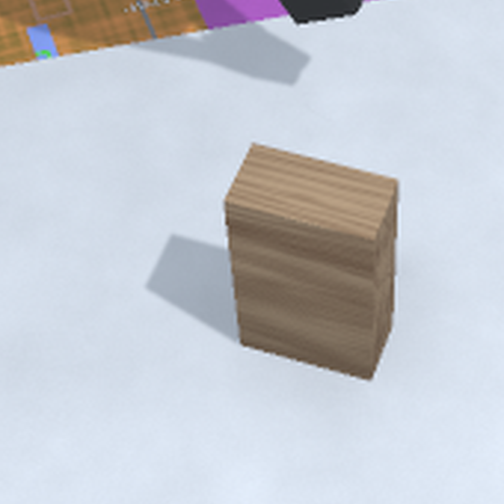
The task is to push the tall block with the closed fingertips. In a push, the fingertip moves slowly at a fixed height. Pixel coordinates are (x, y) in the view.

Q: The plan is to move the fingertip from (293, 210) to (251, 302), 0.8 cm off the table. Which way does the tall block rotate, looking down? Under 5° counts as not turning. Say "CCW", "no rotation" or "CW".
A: CCW
